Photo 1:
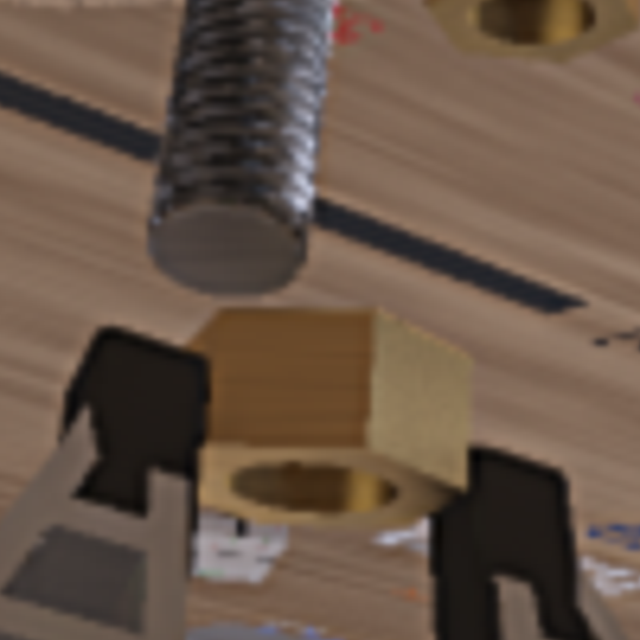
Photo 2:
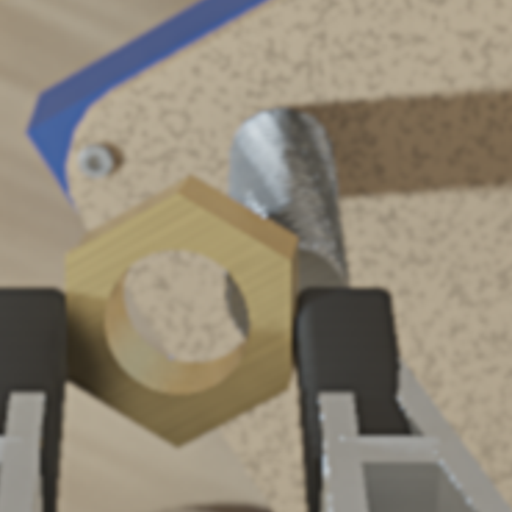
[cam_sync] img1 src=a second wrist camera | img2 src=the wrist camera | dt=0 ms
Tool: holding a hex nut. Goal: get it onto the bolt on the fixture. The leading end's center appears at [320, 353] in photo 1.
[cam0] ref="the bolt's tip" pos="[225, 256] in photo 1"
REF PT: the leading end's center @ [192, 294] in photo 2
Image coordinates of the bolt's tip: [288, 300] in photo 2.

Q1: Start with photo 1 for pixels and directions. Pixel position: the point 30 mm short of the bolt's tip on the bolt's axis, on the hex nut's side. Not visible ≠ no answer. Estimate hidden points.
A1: [174, 638]

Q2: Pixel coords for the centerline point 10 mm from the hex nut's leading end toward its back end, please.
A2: [311, 486]

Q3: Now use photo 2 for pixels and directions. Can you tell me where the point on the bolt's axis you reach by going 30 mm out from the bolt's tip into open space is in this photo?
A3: [295, 464]

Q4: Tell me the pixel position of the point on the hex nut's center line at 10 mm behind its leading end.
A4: [177, 321]

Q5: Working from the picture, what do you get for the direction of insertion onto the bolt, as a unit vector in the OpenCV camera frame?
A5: [0.04, -0.33, 0.94]

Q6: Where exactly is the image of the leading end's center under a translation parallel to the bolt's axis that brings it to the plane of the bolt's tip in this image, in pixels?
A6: [193, 275]

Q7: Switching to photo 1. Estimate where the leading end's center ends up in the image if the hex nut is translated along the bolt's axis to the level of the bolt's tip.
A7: [325, 306]

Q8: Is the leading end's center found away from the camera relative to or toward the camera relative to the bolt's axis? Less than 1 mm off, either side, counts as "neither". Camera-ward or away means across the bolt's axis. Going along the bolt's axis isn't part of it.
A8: away

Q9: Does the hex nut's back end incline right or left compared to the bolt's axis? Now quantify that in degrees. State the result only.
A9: right, 1.9°

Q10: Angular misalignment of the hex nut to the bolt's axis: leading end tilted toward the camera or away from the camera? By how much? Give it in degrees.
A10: toward, 12.4°

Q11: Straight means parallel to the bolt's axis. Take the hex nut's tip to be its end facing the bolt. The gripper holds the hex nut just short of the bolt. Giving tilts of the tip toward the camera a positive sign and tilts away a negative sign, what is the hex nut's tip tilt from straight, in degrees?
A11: +12.4°
